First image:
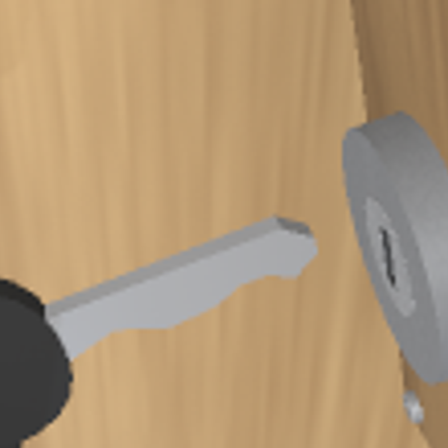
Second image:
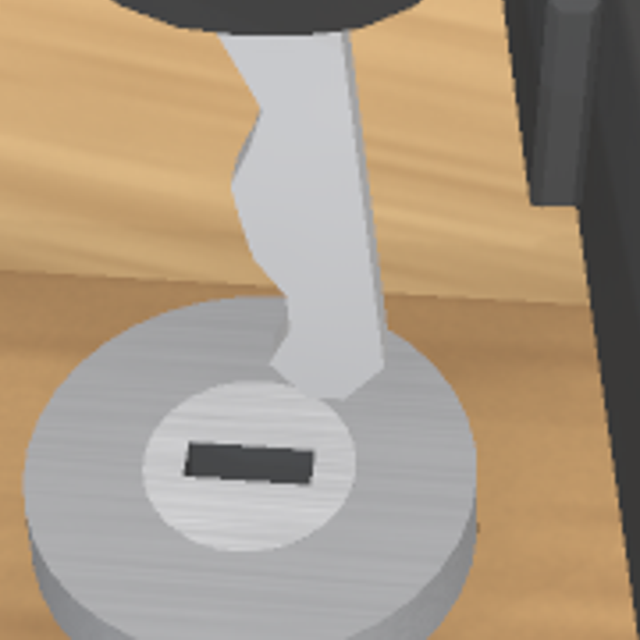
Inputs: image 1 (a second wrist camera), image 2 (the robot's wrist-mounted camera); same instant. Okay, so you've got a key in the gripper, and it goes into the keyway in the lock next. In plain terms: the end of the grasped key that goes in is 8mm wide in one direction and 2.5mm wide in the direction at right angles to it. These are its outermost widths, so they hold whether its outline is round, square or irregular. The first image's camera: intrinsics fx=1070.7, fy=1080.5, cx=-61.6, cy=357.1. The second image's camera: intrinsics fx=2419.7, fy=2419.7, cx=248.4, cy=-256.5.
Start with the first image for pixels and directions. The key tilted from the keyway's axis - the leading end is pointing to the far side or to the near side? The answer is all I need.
near side

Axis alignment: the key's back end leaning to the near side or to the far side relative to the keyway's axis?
far side
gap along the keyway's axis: 7 mm
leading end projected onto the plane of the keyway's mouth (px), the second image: [332, 462]
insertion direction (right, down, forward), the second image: [0.05, 0.84, 0.54]
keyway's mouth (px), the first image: [388, 256]

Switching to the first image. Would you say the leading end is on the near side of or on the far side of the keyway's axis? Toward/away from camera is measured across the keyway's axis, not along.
near side
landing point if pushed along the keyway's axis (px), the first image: [381, 216]
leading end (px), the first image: [312, 238]
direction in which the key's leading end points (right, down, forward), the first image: [0.90, -0.35, -0.25]
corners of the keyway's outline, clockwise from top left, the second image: [189, 441], [315, 450], [310, 486], [182, 476]
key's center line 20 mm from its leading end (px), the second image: [293, 147]

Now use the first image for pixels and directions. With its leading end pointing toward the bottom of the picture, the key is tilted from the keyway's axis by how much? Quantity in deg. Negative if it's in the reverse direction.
-3
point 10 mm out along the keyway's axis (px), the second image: [241, 356]
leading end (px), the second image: [328, 383]
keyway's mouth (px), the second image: [249, 463]
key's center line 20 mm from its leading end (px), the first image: [140, 304]
